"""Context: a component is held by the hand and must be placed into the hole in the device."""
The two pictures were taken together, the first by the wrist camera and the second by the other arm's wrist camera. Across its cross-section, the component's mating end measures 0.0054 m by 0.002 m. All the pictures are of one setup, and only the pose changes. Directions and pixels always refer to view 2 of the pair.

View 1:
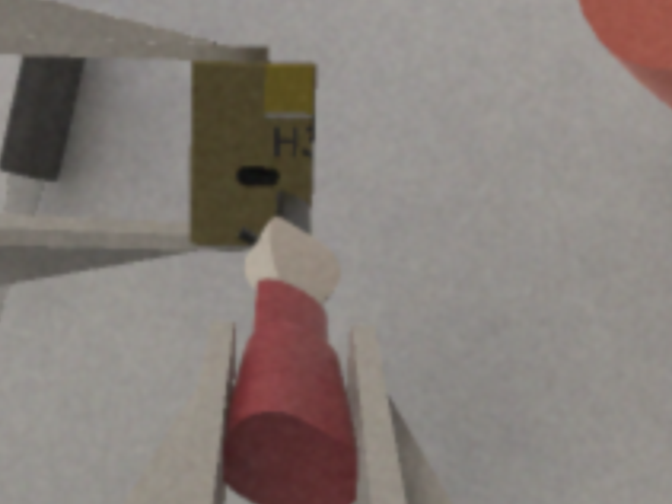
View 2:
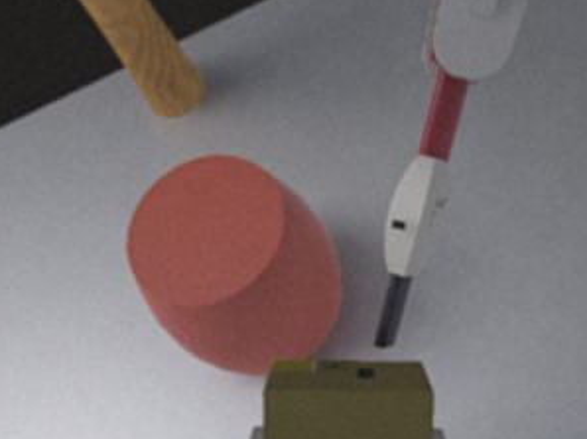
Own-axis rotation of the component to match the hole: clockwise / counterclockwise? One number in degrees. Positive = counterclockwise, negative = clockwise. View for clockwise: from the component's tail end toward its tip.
31
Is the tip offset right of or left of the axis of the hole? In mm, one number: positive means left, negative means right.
-2.9
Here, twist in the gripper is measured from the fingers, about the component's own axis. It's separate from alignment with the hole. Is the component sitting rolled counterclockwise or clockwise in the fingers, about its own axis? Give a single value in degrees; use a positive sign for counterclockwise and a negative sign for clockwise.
-31
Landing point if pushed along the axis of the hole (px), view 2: (383, 364)

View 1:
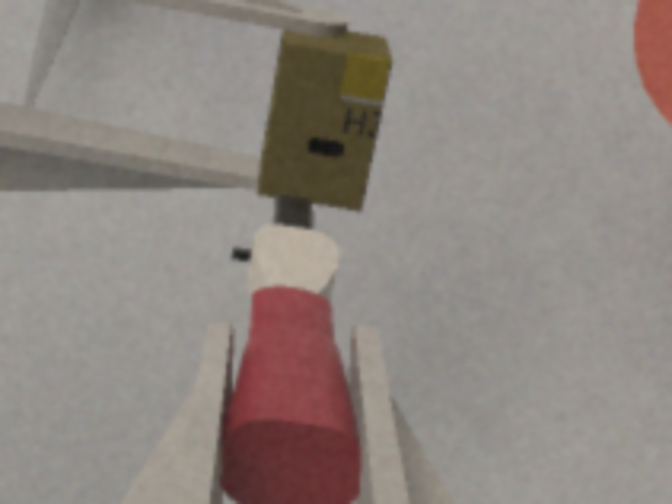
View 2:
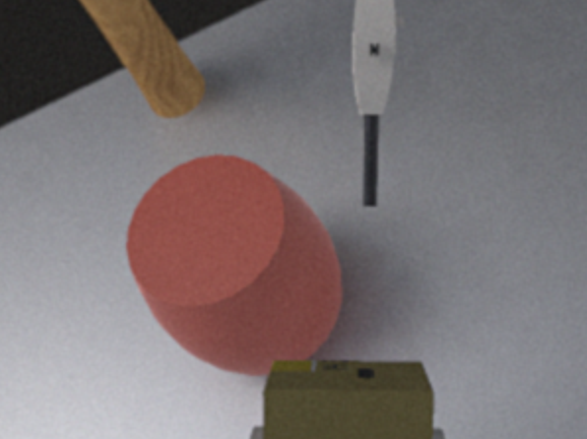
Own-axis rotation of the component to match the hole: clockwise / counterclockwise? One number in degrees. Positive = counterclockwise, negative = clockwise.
0
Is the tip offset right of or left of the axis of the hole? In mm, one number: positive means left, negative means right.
-0.1
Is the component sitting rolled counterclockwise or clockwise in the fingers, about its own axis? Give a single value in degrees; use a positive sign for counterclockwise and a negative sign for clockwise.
-8
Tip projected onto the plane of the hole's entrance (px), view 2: (366, 382)

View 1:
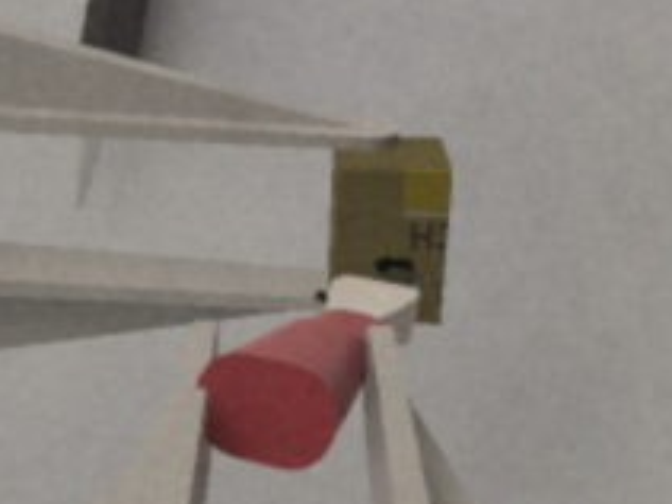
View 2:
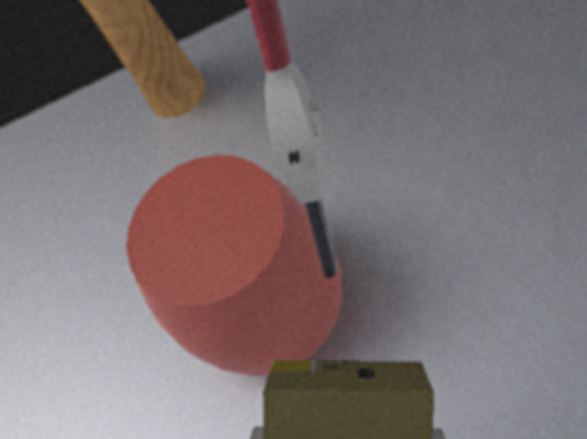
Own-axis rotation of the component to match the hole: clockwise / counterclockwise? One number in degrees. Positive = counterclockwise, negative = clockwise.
5
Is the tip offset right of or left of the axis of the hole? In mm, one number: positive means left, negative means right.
5.7
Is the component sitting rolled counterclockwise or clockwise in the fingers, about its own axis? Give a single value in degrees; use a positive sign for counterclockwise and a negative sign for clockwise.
-7
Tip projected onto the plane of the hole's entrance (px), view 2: (330, 372)
